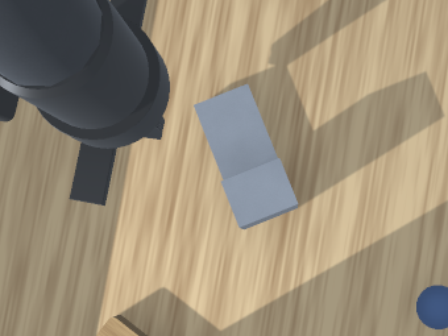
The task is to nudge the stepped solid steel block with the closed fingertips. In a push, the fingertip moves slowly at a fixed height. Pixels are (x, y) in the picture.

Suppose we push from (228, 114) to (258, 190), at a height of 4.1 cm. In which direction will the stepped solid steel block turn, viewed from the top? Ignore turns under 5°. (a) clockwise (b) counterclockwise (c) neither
c
